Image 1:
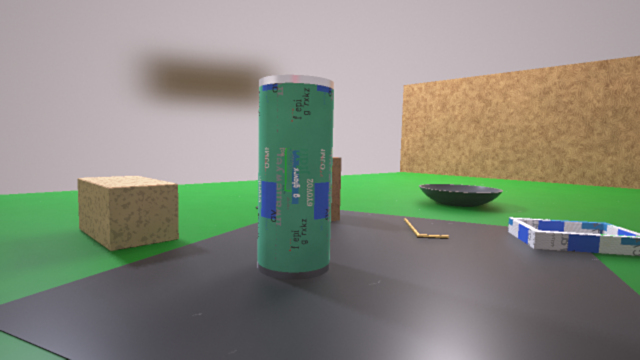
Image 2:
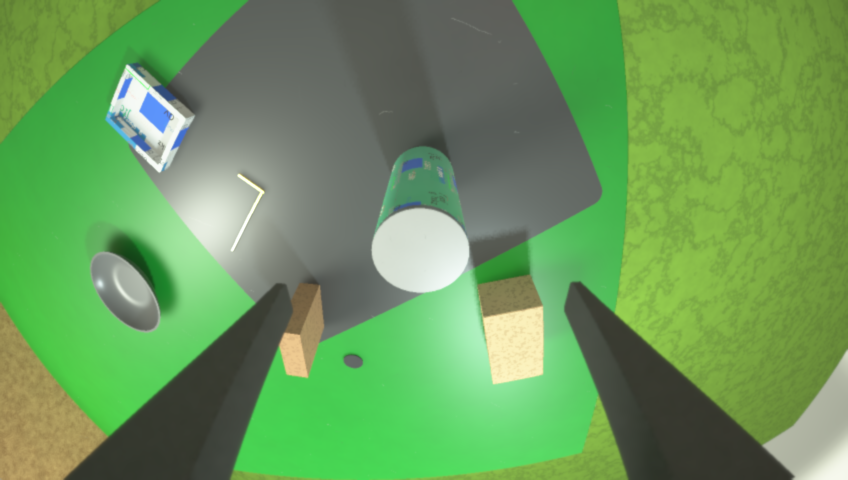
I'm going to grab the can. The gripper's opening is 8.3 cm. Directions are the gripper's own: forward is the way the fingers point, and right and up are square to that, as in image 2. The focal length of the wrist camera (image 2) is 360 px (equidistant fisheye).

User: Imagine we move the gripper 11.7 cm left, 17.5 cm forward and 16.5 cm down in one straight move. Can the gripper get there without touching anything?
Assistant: Yes.

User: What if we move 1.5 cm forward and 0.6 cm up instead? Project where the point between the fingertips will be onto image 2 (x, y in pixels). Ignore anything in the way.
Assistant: [428, 253]

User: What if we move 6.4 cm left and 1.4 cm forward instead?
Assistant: [245, 269]
